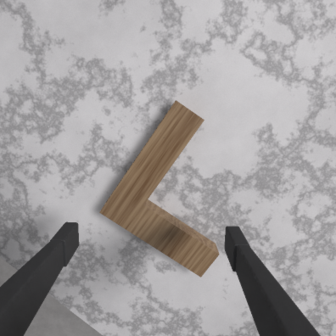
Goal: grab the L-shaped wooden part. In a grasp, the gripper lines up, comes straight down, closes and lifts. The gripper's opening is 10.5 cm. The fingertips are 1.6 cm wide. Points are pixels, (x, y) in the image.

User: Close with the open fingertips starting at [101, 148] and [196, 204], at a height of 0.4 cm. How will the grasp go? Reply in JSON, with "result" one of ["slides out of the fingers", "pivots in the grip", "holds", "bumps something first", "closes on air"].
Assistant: {"result": "holds"}
